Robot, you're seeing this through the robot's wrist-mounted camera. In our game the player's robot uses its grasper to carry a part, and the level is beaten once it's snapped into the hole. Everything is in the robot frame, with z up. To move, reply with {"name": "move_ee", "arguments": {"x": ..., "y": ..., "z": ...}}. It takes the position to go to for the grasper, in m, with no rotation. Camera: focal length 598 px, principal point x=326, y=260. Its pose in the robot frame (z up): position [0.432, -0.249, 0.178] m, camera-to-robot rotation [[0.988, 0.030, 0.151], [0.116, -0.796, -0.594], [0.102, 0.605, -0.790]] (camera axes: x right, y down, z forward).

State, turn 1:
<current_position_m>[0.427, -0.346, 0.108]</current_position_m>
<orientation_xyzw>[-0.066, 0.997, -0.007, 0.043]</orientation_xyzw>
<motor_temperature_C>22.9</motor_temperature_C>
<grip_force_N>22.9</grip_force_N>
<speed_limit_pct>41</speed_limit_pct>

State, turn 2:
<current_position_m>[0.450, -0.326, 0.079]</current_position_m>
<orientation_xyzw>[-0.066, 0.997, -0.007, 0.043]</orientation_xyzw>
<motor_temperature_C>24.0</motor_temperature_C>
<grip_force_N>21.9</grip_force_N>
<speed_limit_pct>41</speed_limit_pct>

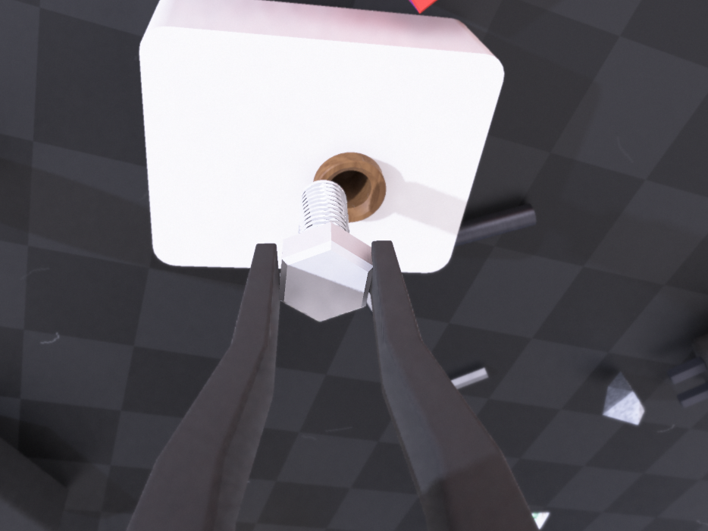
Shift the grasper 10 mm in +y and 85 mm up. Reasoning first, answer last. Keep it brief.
Now at [0.450, -0.326, 0.079]
Move by [0.000, 0.010, 0.085]
x: 0.450 + 0.000 = 0.450
y: -0.326 + 0.010 = -0.316
z: 0.079 + 0.085 = 0.164
Final answer: {"name": "move_ee", "arguments": {"x": 0.450, "y": -0.316, "z": 0.164}}

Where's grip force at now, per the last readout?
21.9 N

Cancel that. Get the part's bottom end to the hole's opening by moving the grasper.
{"name": "move_ee", "arguments": {"x": 0.460, "y": -0.331, "z": 0.066}}
